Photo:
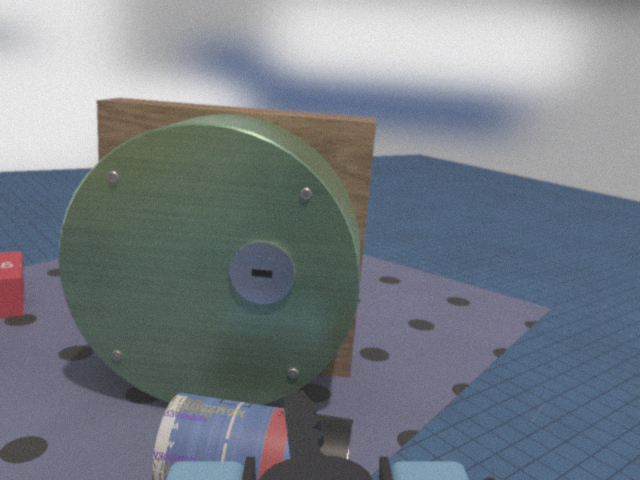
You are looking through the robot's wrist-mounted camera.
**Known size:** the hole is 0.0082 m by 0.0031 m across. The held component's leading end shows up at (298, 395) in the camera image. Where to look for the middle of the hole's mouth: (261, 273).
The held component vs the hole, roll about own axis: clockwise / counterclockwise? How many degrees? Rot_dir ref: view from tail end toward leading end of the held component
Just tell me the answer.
counterclockwise, 4°
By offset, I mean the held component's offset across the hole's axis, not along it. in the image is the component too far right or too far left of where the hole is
too far right
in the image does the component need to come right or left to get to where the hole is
left
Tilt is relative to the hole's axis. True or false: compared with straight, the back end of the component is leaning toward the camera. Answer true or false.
true
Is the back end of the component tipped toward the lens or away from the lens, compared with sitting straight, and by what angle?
Toward the lens, 5°
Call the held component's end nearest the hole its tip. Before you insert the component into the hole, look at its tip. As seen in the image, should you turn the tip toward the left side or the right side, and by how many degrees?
The right side, 10 degrees
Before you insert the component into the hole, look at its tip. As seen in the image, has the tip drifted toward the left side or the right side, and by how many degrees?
The left side, 10 degrees
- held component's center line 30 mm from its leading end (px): (312, 472)
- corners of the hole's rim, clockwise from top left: (251, 268), (272, 270), (272, 278), (251, 276)
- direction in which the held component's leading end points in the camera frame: [-0.12, -0.25, 0.96]
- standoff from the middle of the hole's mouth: 84.5 mm
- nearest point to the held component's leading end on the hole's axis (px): (208, 387)
